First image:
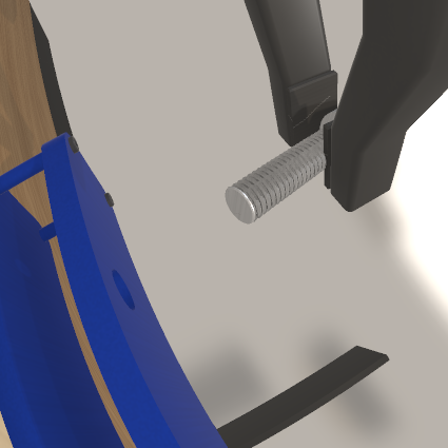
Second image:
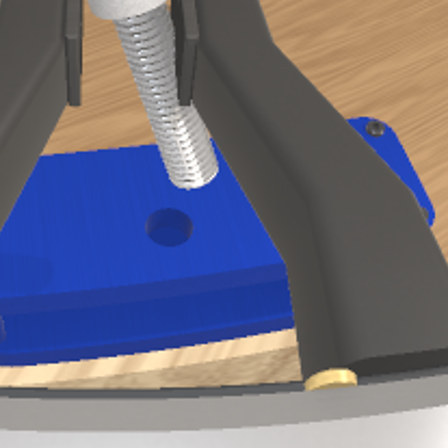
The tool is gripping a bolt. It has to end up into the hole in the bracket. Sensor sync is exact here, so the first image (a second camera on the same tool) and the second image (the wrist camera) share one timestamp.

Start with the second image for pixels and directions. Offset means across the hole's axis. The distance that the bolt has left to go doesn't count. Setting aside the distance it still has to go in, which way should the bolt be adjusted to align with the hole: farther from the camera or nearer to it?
Farther
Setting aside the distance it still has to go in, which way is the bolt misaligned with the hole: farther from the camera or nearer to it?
Nearer
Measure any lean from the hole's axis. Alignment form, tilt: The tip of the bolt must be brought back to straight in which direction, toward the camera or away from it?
The tip must be brought back 8° away from the camera.
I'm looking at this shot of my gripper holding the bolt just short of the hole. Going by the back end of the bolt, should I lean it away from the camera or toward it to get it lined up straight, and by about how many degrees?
Toward the camera, 8°
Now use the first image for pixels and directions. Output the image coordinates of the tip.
(238, 206)
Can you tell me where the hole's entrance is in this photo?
(123, 289)
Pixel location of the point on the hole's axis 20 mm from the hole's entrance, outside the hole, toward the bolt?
(192, 253)
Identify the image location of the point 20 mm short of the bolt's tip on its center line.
(295, 167)
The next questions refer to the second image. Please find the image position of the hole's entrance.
(169, 227)
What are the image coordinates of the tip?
(194, 173)
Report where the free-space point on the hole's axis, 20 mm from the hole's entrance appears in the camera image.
(174, 174)
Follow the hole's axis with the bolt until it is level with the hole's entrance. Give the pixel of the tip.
(181, 267)
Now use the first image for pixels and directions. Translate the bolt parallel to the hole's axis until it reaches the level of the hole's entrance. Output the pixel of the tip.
(104, 275)
